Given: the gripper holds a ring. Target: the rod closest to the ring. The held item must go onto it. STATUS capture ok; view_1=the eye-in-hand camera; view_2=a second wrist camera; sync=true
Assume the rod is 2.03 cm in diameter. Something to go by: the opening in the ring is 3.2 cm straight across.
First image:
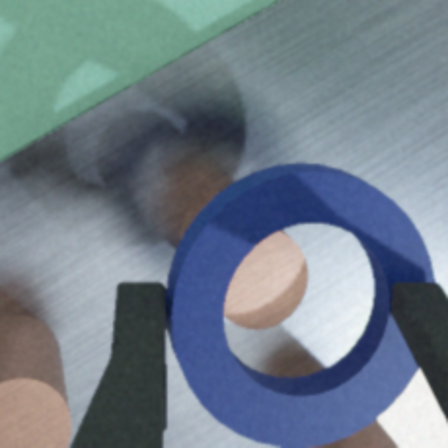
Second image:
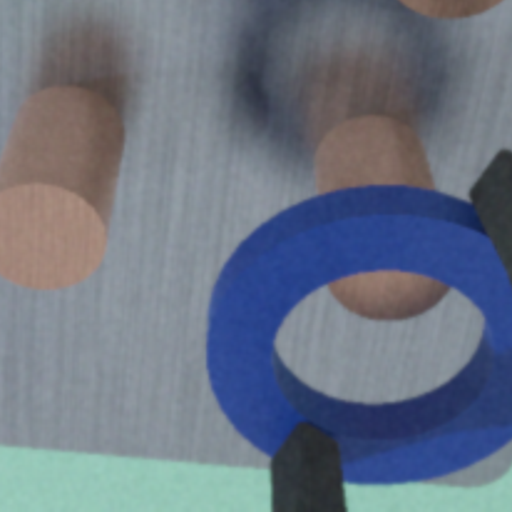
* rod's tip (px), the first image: (260,279)
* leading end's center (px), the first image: (295,295)
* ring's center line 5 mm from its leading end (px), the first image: (304,306)
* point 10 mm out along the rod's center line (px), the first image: (277,300)
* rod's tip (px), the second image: (390,270)
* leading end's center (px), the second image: (377,323)
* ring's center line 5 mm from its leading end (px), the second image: (381,349)
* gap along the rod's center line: 7 mm
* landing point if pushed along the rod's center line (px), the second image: (371,288)
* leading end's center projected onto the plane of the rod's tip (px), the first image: (281,279)
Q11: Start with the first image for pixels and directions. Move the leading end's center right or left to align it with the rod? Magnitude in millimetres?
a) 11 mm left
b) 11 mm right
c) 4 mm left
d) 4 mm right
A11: c
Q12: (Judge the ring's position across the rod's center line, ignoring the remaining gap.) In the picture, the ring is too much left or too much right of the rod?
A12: Too much right
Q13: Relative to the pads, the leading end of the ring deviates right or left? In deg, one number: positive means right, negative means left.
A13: -11
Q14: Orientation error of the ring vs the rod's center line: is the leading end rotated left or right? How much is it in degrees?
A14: 0°
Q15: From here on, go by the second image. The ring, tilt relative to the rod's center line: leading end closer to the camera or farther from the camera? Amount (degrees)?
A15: 0°
